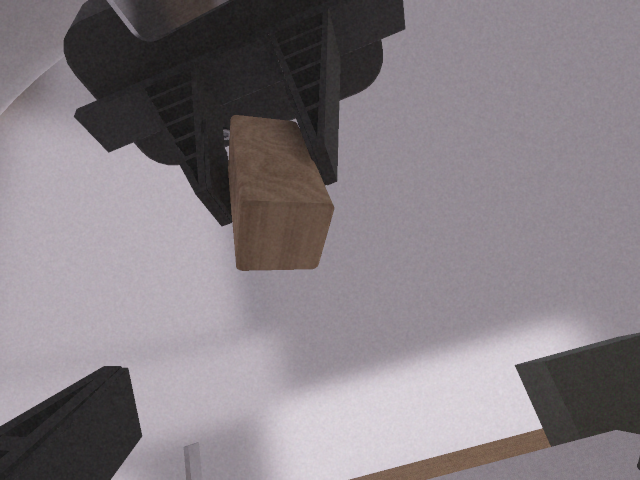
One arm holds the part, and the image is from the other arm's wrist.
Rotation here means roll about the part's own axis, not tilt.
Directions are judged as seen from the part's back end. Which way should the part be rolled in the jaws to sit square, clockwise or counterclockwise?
Clockwise
